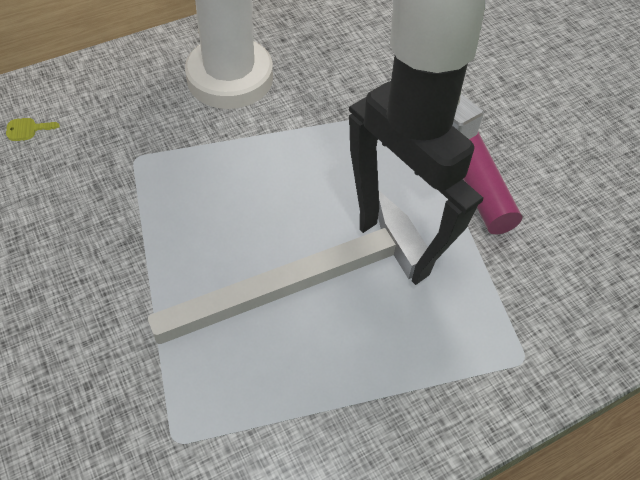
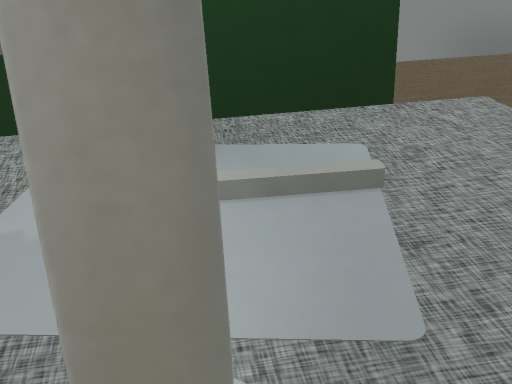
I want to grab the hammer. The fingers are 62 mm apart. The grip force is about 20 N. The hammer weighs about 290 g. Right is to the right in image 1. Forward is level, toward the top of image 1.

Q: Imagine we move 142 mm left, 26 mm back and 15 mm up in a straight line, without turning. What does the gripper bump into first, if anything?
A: Nothing
